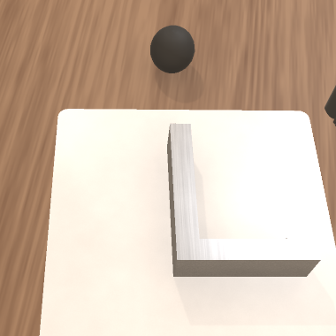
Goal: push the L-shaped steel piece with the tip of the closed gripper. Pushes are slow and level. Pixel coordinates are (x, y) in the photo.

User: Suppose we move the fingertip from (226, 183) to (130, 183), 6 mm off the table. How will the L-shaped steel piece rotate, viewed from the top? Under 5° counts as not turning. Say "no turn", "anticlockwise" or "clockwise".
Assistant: anticlockwise

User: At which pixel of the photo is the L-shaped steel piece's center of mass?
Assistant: (210, 221)
